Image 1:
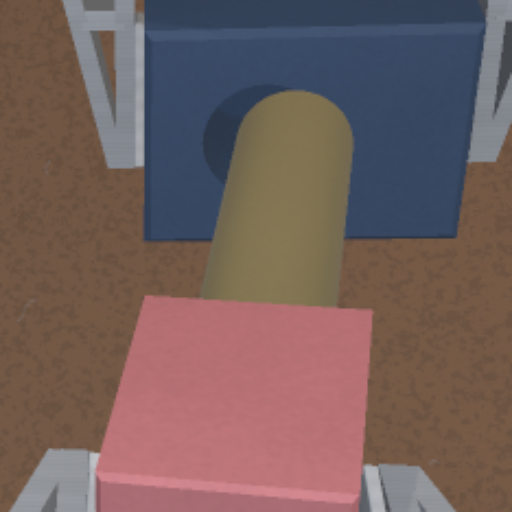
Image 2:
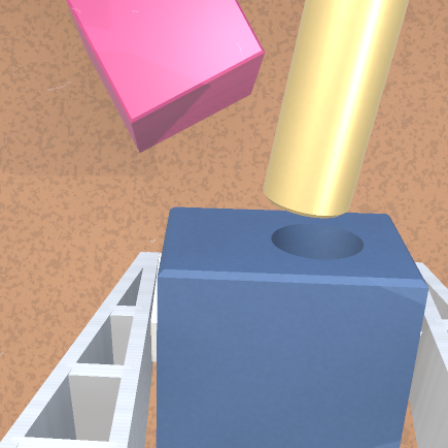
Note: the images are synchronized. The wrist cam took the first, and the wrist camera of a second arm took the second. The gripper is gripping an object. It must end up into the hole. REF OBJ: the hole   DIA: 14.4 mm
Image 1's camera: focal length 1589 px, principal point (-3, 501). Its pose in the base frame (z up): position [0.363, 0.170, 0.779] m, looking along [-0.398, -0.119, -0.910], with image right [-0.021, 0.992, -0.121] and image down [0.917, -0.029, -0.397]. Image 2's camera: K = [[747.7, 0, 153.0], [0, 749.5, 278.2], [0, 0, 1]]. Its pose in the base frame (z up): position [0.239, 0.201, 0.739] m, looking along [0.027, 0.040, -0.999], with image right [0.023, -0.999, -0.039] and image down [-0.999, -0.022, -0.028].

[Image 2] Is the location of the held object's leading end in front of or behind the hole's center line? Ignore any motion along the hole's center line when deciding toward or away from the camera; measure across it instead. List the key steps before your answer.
Image 2: tip at (304, 202), hole at (316, 240)
Image 1: tip at (294, 142), hole at (263, 141)
Let g be the gap along the axis, d the offset away from image 2's camera, and s the offset to the right in image 2
s ≈ -2.4 mm
In image 2 it looks 5.5 mm out along the axis: 0.92 g + 0.38 d = 5.5
In image 1 it looks 0.7 mm out along the axis: 0.45 g + 0.86 d - 0.26 s = 0.7
Solving: g = 7.6 mm, d = -3.9 mm
So: in front

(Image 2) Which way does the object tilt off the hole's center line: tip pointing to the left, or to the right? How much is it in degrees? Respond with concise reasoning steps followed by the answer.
Tip at (304, 202)
20 mm back along its center line: (339, 66)
If it were straight, that would be at (318, 64)
The difference has a component of 21.3 px to the right
At about 7.45 px/mm, that's 21.3 / 7.45 = 2.9 mm
Its rear end leans asin(2.9 / 20) = 8° that way, so its tip points to the left
So: left, 8 degrees
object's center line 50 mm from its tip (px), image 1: (253, 386)
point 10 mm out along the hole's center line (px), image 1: (268, 181)
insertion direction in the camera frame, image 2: [0.00, 0.90, 0.44]
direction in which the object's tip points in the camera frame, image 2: [-0.14, 0.88, 0.46]
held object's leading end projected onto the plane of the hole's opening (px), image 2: (300, 249)
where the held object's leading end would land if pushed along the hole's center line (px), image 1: (290, 112)
